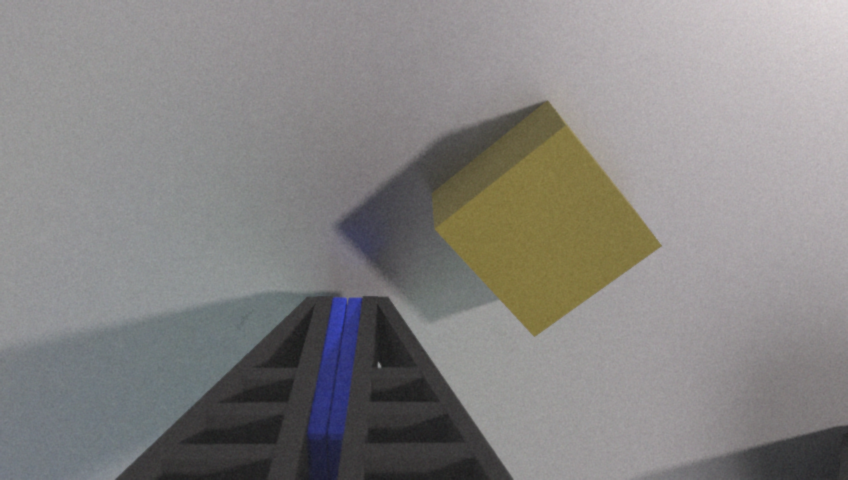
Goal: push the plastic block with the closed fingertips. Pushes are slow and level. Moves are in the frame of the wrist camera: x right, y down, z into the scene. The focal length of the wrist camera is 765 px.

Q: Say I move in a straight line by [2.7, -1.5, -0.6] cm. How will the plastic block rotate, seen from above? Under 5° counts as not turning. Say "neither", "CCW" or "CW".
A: neither

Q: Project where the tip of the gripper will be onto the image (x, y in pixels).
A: [514, 235]

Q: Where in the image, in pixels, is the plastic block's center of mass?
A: [541, 218]

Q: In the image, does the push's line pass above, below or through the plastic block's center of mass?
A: Through it
